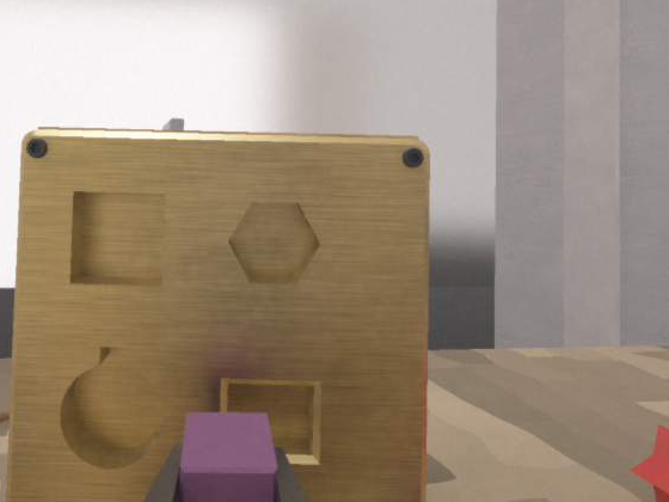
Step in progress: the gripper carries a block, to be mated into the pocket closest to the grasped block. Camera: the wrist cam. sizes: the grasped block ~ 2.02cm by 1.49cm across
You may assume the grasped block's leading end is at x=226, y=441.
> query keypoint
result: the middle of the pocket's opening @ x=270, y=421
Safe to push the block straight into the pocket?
No. Swing the block's rear end 2° left, pivoting on its leading end. Shift the block 11.7 mm right. Then push it straight in.

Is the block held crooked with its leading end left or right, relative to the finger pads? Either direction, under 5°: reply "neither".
neither

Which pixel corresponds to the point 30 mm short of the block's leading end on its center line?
x=228, y=498

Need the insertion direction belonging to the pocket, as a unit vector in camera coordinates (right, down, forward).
[0.01, 0.05, 1.00]

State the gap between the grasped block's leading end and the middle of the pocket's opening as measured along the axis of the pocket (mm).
18.2 mm

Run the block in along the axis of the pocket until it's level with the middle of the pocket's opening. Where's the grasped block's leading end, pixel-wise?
x=228, y=416
